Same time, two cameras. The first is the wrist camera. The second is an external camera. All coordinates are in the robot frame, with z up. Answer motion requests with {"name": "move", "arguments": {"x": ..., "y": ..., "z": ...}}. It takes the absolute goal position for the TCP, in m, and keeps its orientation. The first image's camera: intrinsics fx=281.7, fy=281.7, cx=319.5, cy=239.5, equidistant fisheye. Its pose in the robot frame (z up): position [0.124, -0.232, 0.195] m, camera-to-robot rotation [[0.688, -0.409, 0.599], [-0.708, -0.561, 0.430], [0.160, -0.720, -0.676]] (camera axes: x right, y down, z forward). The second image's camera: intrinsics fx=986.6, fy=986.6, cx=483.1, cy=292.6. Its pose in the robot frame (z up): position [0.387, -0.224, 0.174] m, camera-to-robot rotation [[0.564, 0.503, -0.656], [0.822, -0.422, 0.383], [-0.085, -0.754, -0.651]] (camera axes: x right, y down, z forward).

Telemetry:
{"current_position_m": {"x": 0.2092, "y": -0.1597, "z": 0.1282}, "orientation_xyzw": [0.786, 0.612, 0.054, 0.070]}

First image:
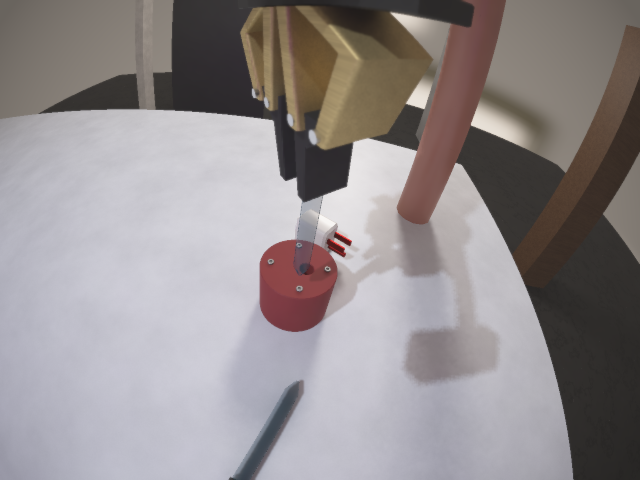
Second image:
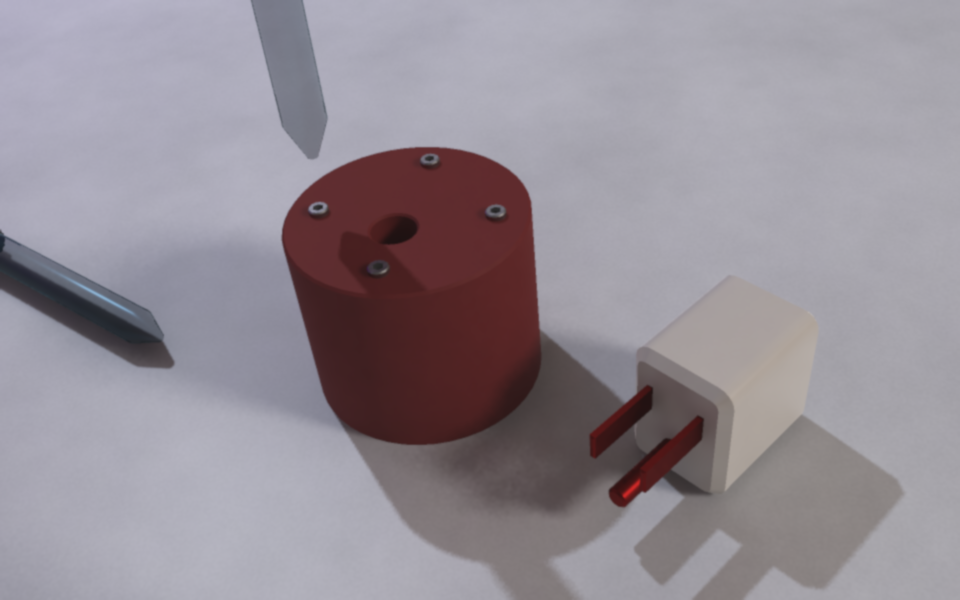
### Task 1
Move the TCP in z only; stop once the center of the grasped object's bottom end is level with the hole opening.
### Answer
{"name": "move", "arguments": {"x": 0.2092, "y": -0.1597, "z": 0.1140}}
